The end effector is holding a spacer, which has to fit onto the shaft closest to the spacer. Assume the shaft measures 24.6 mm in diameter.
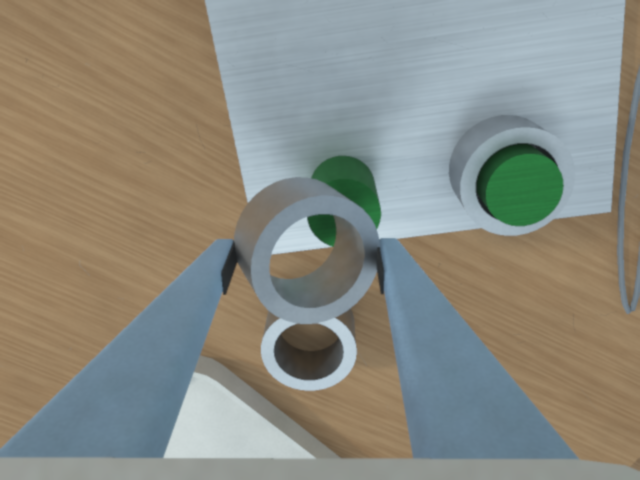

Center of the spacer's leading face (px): (294, 237)
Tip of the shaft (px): (343, 214)
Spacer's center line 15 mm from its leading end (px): (311, 255)
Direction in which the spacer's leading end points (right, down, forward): [-0.36, -0.34, 0.87]
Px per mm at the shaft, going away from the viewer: 2.8
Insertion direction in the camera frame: [0.02, -0.41, 0.91]
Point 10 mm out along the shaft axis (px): (344, 226)
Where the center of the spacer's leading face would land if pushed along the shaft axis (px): (297, 218)
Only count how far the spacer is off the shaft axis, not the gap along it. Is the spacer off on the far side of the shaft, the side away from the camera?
Yes
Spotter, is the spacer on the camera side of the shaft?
No
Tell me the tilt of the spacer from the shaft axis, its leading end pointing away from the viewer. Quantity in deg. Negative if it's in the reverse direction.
4
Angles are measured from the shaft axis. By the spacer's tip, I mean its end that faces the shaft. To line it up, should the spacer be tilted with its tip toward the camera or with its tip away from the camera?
Tilt it 4° with its tip toward the camera.
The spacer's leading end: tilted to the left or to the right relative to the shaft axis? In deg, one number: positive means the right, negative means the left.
-22
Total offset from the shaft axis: 15.4 mm
